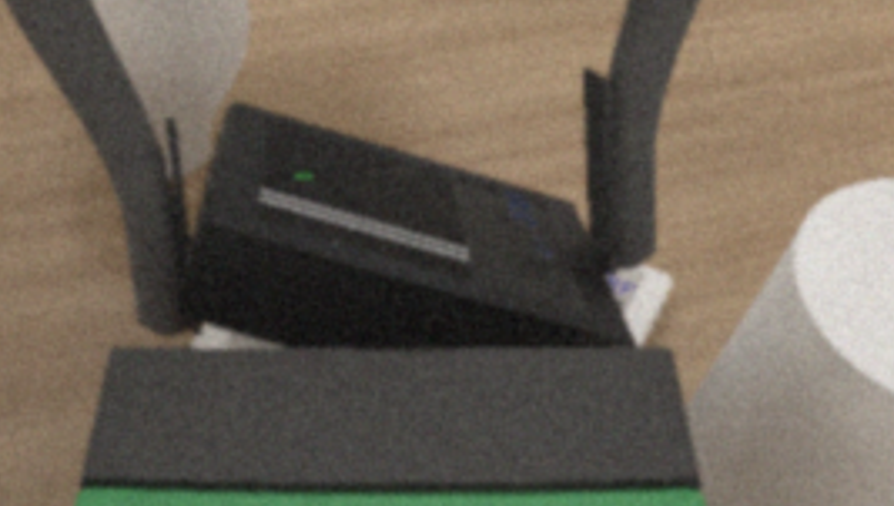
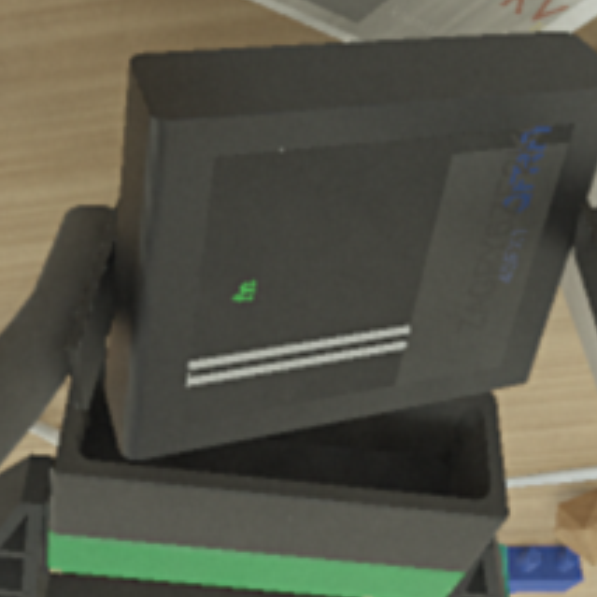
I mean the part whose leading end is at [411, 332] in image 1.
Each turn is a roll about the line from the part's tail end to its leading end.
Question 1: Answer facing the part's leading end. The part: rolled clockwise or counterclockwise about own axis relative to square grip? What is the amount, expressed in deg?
Clockwise, 21.8°
